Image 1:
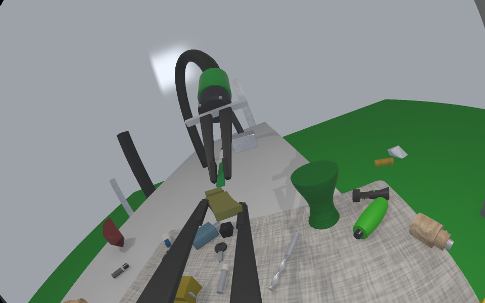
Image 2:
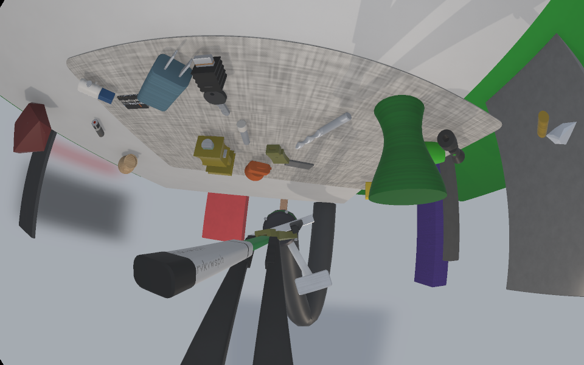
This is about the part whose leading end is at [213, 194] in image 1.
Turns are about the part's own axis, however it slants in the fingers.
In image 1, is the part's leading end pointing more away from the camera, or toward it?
away
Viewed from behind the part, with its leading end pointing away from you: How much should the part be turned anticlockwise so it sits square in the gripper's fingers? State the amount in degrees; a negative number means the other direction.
-12.6
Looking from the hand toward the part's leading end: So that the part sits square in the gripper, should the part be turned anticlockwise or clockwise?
clockwise
